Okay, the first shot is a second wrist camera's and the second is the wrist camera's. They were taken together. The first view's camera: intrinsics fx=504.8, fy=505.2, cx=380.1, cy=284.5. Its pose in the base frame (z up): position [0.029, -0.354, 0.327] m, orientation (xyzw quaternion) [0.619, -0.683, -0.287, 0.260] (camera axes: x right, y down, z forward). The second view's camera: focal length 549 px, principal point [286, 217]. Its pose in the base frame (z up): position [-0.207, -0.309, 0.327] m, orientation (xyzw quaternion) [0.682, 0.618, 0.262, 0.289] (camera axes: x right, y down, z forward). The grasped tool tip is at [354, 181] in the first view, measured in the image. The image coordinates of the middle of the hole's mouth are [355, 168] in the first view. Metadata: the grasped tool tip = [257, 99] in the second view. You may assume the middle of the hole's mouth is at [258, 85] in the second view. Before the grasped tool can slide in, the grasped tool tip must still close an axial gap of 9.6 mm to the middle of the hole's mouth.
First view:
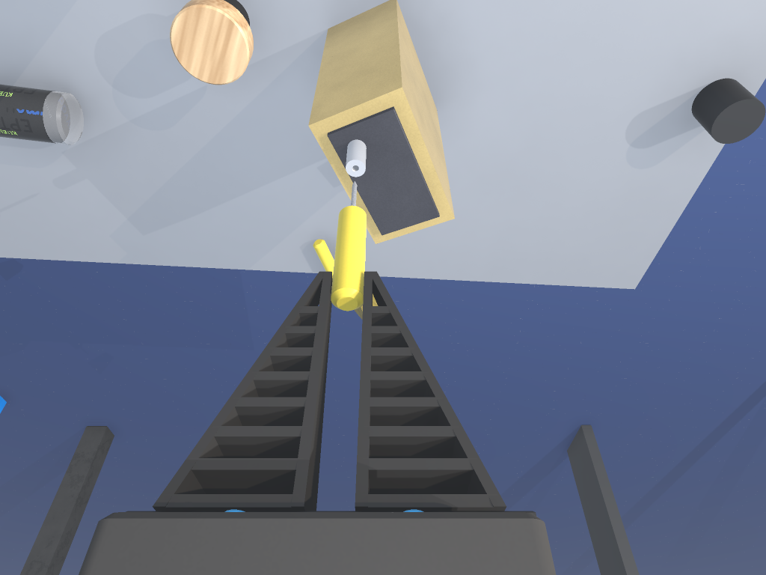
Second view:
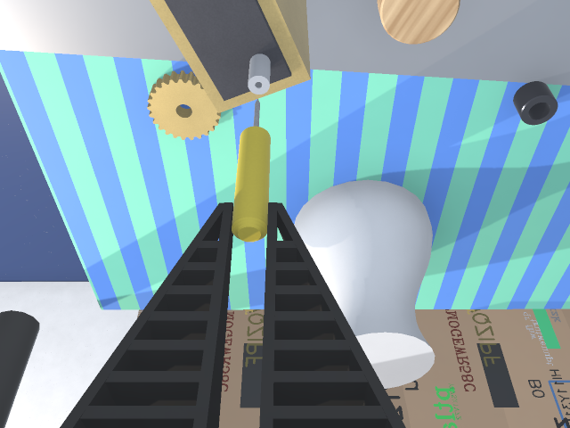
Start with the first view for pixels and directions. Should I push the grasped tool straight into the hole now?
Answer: Yes. It's lined up and straight, so slide it straight in.
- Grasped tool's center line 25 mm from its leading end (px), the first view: [352, 218]
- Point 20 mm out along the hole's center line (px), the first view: [353, 195]
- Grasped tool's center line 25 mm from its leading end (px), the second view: [255, 140]
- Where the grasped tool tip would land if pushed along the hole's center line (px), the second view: [258, 85]
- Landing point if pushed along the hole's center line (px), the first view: [355, 168]
